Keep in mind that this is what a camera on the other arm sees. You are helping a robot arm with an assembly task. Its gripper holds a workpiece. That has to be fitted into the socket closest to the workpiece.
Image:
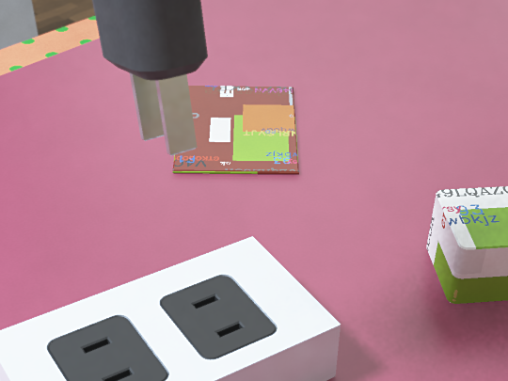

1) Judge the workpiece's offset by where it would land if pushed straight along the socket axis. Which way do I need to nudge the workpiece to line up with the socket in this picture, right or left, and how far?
Right, 9.1 mm
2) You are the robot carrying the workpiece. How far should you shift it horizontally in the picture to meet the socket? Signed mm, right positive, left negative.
+9.1 mm
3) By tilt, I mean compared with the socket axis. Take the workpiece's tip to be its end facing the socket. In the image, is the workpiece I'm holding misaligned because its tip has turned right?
Yes
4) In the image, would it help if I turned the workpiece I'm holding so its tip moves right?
No
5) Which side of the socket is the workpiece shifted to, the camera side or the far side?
The camera side, 4.4 mm.
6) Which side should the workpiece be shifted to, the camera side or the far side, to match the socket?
The far side, 4.4 mm.
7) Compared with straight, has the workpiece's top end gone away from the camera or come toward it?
Away
